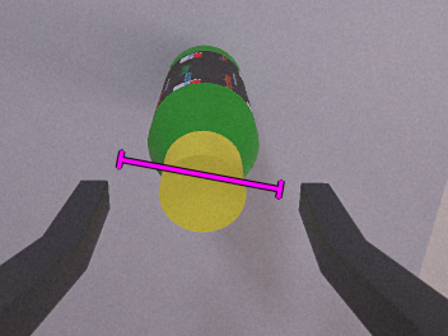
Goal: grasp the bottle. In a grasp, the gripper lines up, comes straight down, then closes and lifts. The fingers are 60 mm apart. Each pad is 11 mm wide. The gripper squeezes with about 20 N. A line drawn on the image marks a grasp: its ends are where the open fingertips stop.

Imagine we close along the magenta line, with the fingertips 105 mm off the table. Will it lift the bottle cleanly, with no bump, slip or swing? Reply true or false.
true
